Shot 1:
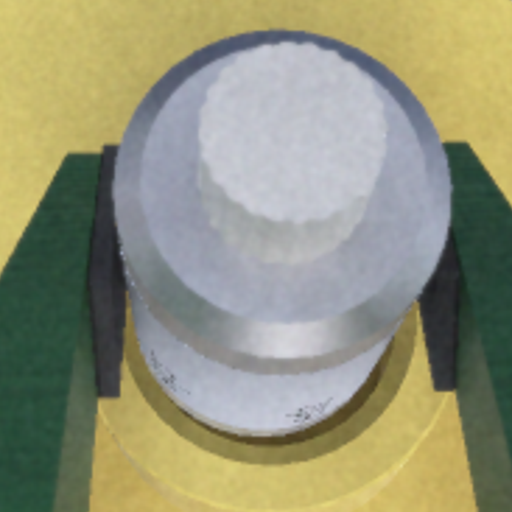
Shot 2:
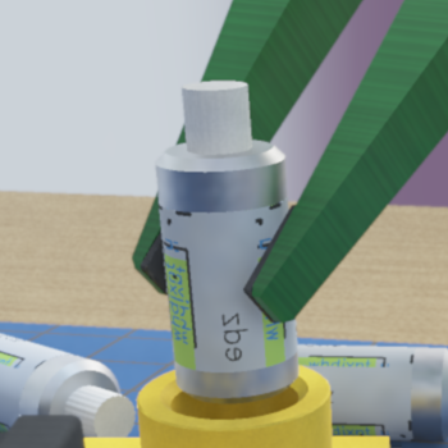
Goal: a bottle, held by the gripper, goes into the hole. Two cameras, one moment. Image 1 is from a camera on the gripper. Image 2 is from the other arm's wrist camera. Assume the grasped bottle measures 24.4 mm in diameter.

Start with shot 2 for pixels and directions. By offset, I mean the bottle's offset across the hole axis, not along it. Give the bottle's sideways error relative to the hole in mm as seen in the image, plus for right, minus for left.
+1 mm
